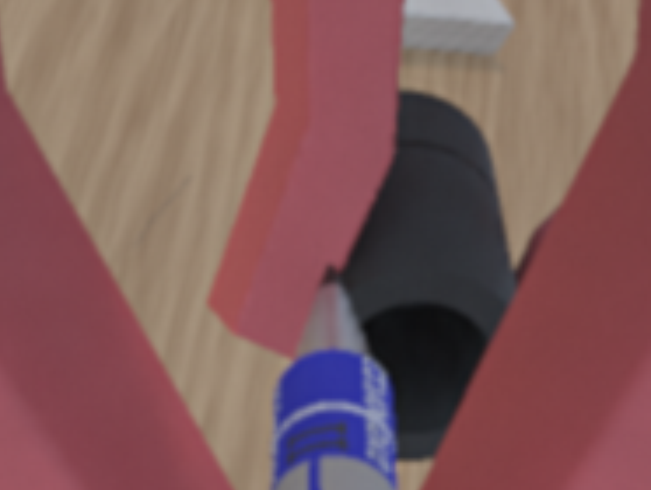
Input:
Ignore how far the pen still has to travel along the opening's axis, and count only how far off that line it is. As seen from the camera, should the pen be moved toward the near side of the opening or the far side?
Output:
far

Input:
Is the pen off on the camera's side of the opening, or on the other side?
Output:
the camera's side

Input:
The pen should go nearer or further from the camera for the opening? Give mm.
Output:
Further, 13.2 mm.

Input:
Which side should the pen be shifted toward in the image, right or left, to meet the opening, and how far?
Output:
Right, 8.1 mm

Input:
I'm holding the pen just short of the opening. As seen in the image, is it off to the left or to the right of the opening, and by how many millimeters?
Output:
To the left, 8.1 mm

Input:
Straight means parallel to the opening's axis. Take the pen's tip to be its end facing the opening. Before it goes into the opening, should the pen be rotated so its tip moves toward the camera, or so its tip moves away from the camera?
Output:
It should be rotated so its tip moves toward the camera.

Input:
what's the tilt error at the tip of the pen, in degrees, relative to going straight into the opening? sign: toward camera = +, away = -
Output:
-2°

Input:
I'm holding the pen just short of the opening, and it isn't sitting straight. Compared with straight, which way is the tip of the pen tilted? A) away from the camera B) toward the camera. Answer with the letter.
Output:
A
